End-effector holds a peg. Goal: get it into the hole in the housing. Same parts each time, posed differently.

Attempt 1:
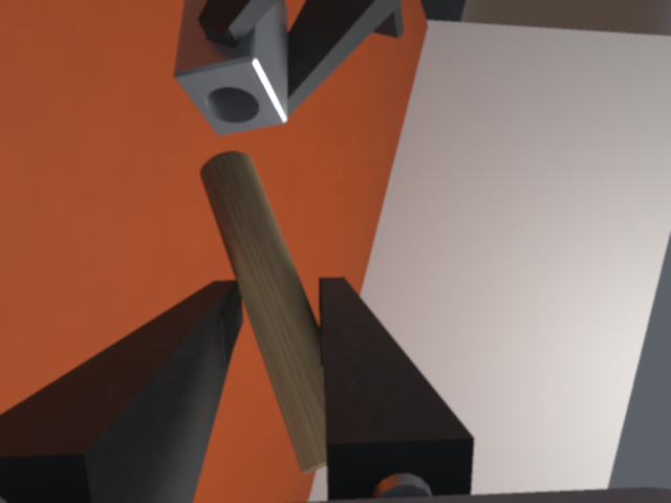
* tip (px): [225, 166]
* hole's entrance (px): [232, 105]

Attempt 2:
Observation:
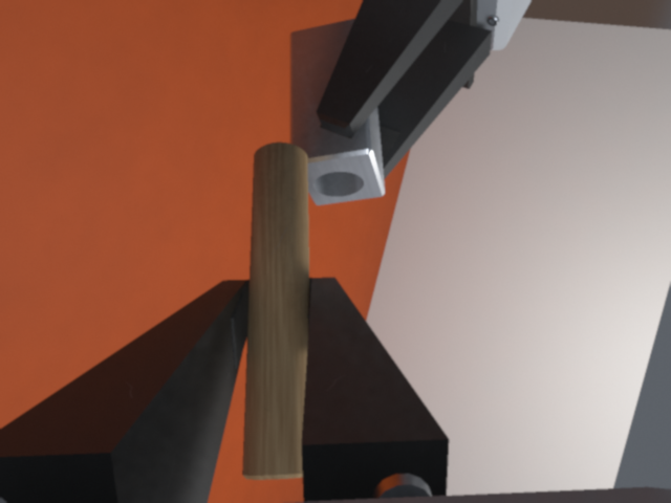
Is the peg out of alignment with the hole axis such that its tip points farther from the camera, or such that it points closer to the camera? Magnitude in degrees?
0°
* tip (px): [280, 155]
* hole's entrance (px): [338, 184]

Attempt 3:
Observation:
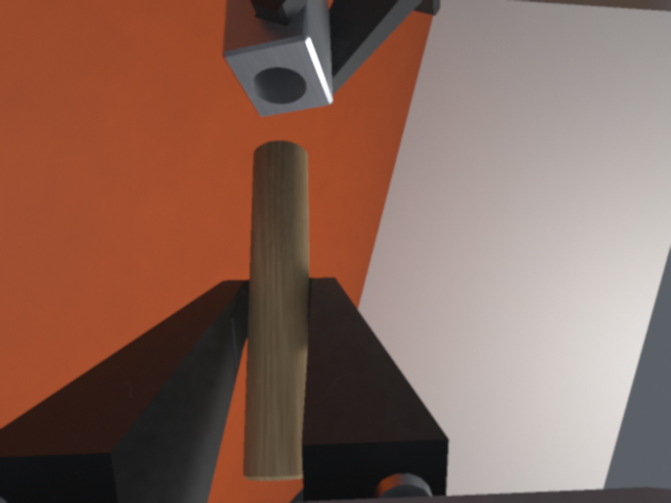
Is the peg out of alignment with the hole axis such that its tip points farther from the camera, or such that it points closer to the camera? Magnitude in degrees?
closer, 2°
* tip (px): [280, 153]
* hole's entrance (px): [279, 86]

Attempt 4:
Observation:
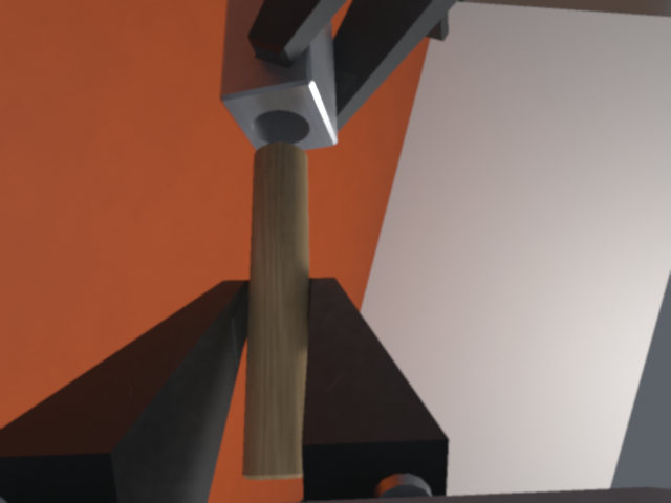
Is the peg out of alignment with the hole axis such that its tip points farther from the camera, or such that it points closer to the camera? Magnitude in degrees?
0°
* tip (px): [280, 155]
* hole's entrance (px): [281, 128]

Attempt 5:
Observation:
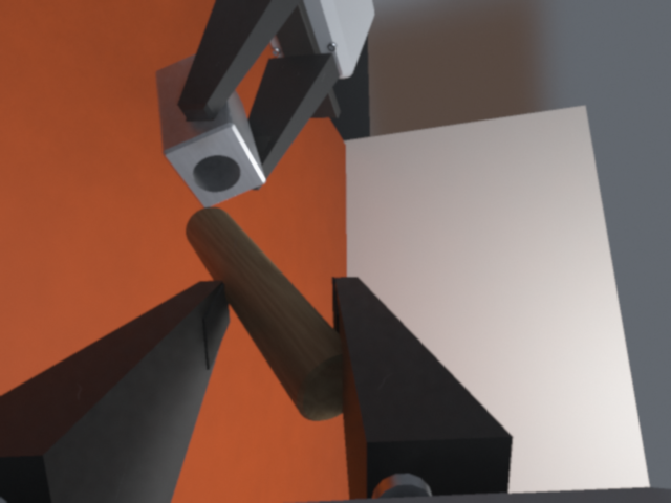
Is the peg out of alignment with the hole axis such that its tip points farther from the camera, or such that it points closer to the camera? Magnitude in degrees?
farther, 20°
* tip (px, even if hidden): [208, 228]
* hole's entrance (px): [217, 174]

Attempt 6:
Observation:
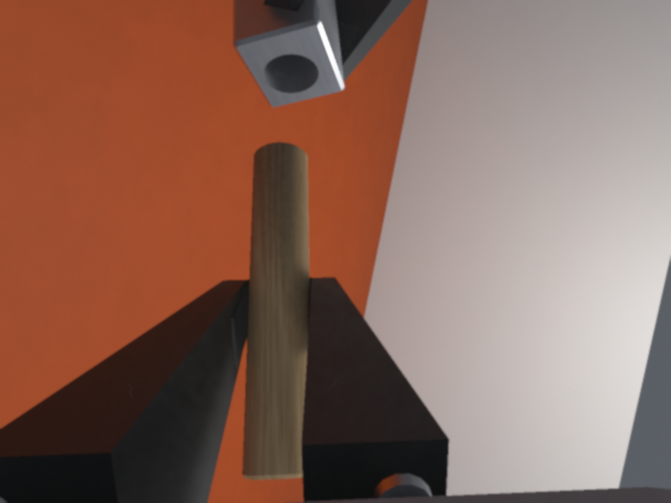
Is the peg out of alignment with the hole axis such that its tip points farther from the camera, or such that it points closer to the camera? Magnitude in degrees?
0°
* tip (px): [280, 155]
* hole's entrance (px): [291, 74]

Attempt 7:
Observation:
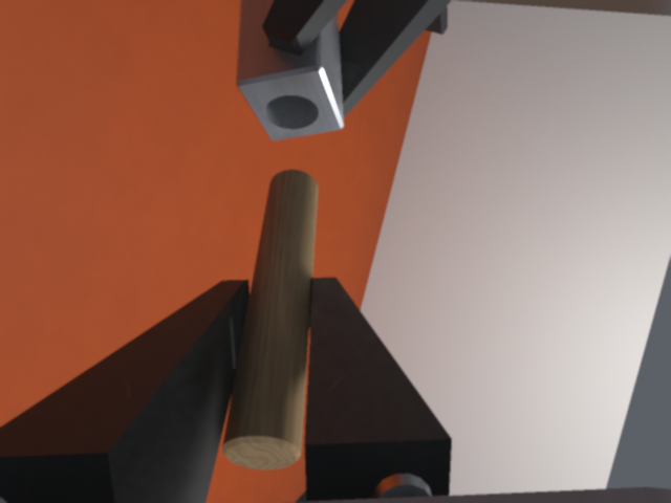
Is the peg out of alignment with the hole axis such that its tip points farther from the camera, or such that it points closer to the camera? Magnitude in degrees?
farther, 22°
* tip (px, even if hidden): [293, 187]
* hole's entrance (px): [291, 113]
